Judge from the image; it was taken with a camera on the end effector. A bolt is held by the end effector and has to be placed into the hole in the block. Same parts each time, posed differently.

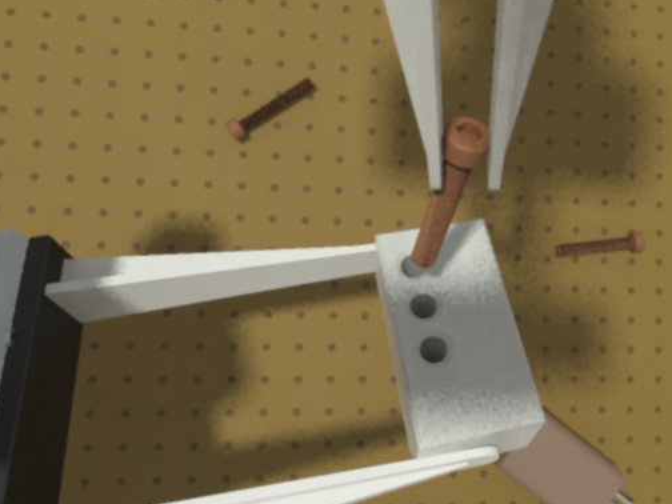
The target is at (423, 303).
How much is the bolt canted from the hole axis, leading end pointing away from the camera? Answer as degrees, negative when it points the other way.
-7

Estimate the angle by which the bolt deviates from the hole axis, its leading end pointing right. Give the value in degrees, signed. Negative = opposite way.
-9

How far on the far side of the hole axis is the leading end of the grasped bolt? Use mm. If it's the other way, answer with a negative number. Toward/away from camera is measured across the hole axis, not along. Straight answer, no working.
1.9

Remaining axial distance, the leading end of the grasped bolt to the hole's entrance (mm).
19.6 mm

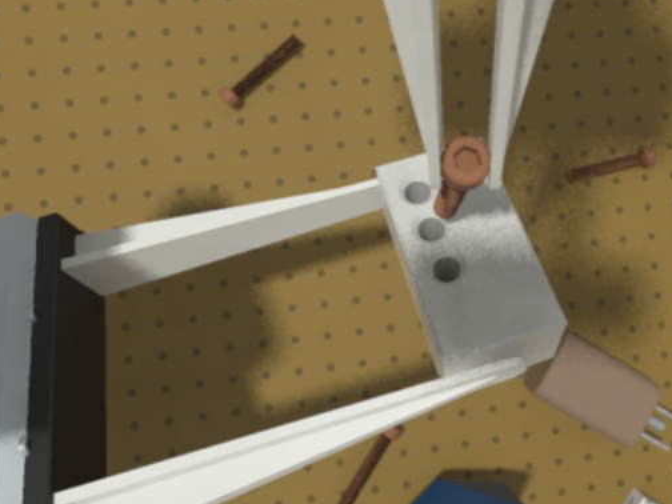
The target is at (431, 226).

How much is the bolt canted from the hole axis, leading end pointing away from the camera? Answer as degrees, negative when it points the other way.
19

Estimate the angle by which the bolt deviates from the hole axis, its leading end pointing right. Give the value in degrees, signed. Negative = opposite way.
-6

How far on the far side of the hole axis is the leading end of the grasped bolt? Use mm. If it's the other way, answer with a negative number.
0.1

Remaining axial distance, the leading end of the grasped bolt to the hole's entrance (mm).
8.7 mm

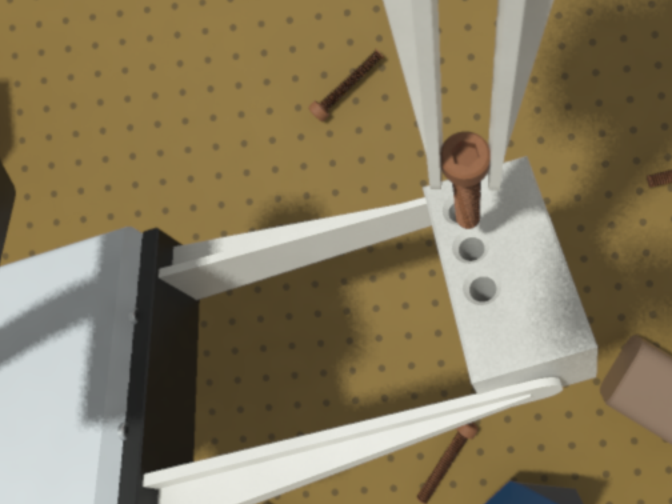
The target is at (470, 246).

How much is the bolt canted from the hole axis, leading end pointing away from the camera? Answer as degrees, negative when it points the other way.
15

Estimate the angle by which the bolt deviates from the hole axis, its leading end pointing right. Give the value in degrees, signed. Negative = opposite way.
-4

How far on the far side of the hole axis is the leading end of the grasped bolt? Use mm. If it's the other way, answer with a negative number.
-0.6

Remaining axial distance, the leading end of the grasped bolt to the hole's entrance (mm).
15.2 mm

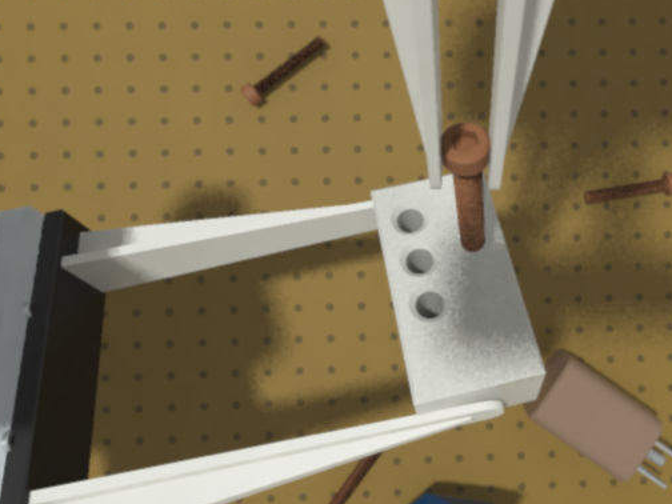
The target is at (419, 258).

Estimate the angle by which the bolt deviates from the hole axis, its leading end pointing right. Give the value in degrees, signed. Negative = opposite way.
2

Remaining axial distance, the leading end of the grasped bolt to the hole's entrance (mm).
8.4 mm

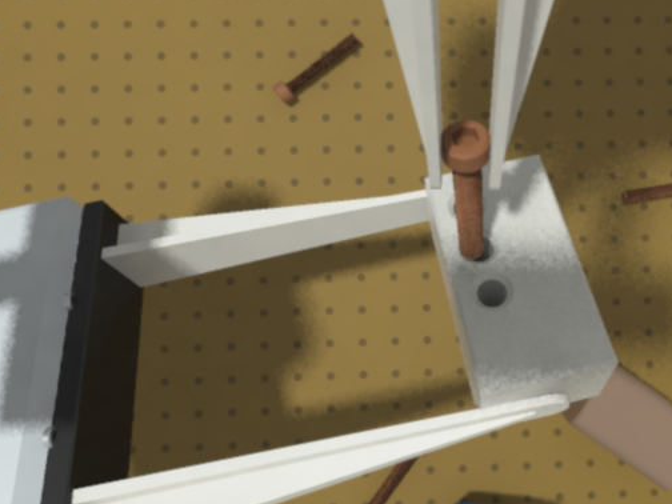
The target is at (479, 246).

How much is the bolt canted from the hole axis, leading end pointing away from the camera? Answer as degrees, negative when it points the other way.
-2

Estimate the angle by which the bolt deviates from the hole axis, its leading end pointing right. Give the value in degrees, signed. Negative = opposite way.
1

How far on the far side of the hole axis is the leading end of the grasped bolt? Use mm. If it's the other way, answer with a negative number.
-1.6

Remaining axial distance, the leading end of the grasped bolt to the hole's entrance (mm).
1.6 mm

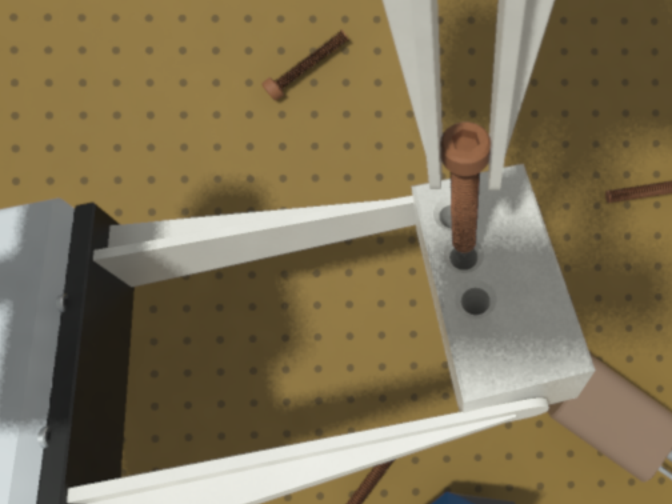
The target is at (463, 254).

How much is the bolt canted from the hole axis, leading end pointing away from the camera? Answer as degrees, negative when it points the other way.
0

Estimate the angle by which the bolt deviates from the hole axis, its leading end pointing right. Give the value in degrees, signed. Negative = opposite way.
0

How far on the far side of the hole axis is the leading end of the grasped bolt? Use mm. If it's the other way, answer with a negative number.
0.0

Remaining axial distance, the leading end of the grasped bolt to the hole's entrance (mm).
6.9 mm

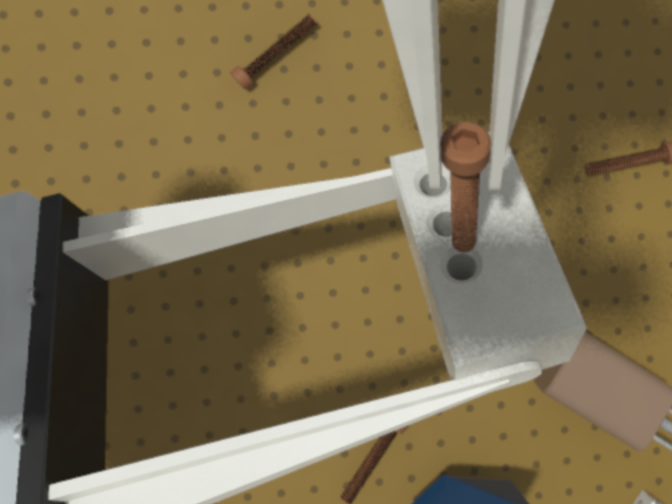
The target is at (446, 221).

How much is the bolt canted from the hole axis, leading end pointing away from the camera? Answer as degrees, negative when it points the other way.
0

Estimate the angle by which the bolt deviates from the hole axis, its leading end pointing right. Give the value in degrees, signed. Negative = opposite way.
0

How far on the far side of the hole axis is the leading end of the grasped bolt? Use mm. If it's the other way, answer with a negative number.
-5.8

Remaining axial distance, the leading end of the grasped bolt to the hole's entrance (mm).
0.2 mm

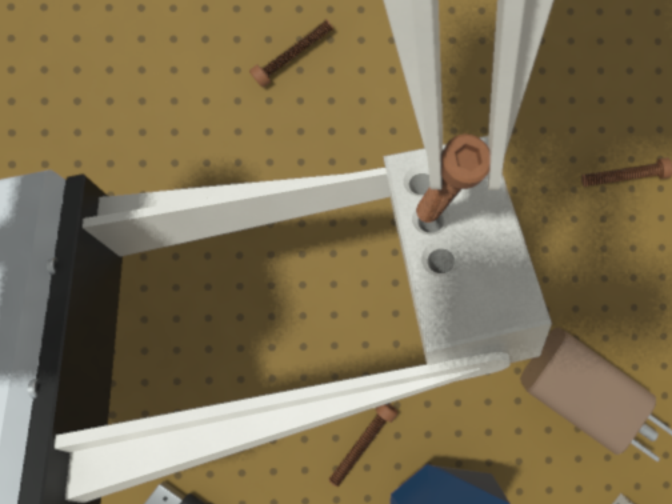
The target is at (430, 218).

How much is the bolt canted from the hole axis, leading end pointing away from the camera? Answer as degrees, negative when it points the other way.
17

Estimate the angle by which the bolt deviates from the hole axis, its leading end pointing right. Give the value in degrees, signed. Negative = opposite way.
-12

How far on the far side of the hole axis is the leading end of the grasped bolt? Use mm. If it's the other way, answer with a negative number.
-5.1

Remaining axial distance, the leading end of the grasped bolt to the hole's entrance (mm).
12.5 mm
